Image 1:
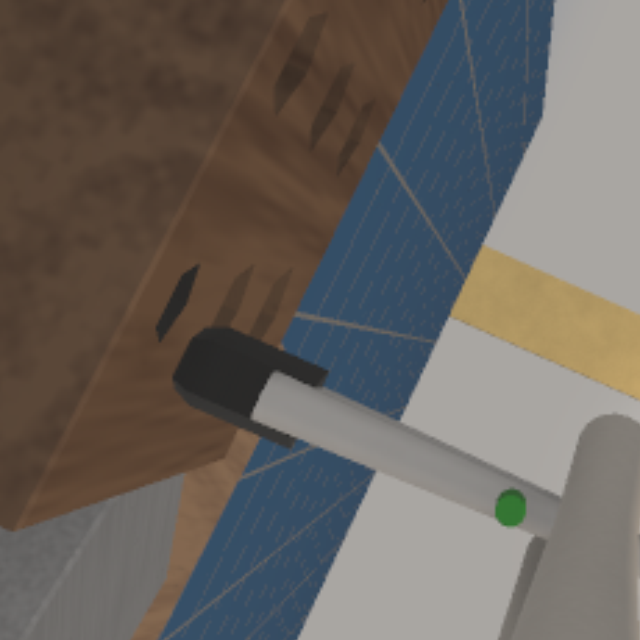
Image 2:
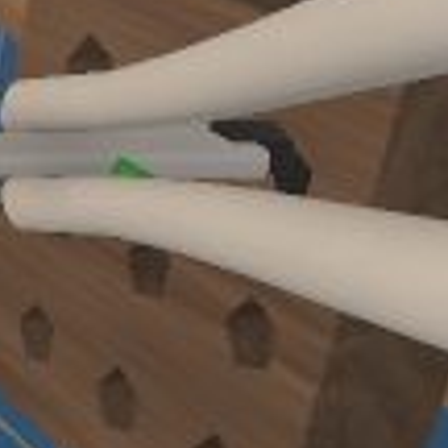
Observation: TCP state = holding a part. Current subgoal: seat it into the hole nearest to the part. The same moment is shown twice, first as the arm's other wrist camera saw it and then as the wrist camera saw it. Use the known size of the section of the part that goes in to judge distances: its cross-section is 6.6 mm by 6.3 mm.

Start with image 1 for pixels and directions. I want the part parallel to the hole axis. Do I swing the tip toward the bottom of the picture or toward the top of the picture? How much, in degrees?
0°
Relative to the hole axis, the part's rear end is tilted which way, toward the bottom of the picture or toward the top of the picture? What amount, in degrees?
0°
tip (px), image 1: [187, 357]
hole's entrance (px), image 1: [177, 302]
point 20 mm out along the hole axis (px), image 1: [417, 406]
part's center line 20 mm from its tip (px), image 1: [427, 462]
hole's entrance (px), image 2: [291, 178]
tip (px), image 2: [279, 149]
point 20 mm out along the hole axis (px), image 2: [160, 182]
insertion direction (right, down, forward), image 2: [0.87, -0.03, 0.50]
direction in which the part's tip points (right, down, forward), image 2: [0.86, -0.03, 0.50]
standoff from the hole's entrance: 2.5 mm
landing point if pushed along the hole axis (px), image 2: [295, 148]
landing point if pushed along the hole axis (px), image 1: [157, 344]
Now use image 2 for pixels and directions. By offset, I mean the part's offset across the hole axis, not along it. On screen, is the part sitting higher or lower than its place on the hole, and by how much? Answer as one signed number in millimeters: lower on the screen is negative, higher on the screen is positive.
+3.5 mm
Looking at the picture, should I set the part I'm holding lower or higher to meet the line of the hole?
lower
